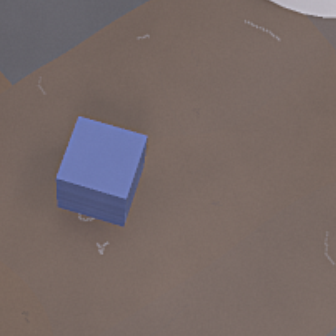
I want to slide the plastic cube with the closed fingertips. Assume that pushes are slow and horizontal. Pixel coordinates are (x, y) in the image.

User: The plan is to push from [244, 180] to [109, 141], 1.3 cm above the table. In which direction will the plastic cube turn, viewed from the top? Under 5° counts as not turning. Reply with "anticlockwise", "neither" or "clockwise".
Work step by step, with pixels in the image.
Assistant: In the image, it goes mostly left.
The center of mass is at [101, 172].
The push's line passes above the center of mass.
Pushing left, above the center of mass, turns it counterclockwise.
Answer: anticlockwise
